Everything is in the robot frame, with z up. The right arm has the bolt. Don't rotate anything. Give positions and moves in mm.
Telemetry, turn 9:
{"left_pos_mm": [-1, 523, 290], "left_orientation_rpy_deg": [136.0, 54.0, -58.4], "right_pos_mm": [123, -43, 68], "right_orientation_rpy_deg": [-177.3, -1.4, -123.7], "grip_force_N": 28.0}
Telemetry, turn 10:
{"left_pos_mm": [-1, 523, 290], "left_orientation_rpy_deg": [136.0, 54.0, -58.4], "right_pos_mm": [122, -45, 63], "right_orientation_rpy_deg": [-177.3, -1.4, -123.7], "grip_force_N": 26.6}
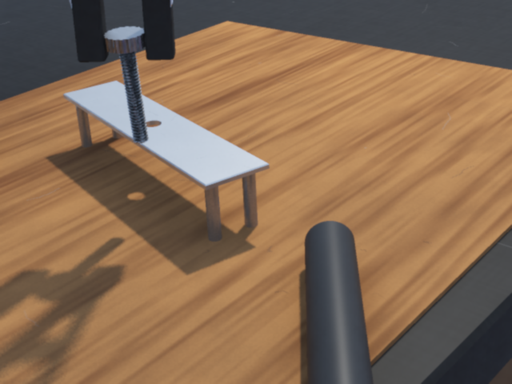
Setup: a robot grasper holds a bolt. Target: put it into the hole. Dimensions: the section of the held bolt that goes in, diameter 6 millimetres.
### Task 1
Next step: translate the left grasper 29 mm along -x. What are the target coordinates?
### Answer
[-30, 523, 290]
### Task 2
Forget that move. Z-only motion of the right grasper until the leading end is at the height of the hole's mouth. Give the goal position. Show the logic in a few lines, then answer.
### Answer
Now at [122, -45, 63]
Move by [0, 0, -6]
x: 122 + 0 = 122
y: -45 + 0 = -45
z: 63 - 6 = 57
Answer: [122, -45, 57]
